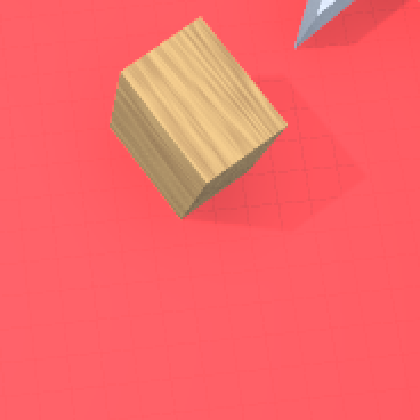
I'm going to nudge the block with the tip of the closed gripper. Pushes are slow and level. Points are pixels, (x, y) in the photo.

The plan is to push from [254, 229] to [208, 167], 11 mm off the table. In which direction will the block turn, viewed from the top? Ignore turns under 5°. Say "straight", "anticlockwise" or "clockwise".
straight
